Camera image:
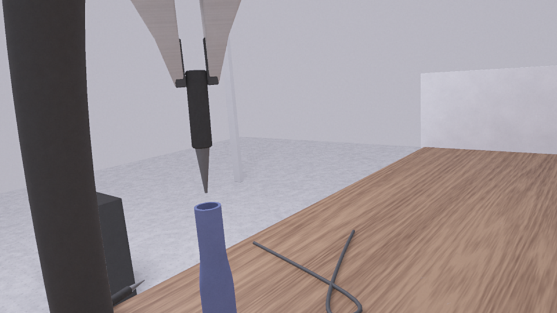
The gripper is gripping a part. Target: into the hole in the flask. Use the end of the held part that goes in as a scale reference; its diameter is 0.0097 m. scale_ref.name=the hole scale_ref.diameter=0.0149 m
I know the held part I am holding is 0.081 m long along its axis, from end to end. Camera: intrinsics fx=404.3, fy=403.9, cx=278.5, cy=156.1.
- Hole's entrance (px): (207, 206)
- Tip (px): (206, 193)
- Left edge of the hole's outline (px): (196, 207)
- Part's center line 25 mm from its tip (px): (203, 156)
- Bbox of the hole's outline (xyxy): [196, 202, 218, 209]
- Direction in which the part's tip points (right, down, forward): [0.05, 0.98, 0.18]
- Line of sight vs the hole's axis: 72.4 degrees
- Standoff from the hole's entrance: 10.3 mm
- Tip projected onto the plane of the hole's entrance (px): (207, 207)
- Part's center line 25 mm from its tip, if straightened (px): (201, 156)
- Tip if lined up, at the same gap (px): (205, 191)

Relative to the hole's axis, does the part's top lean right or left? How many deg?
1.6 degrees right

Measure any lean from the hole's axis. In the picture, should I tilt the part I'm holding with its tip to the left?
No

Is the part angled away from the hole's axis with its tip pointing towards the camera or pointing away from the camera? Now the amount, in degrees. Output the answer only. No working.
1.3 degrees towards

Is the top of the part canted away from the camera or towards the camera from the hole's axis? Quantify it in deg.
1.3 degrees away

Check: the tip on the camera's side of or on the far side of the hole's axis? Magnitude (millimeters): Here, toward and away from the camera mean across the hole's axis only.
Can't tell exactly from this view: somewhere between 9.0 mm to the camera's side and 1.0 mm to the far side. I'd look again from closer, or from another side.
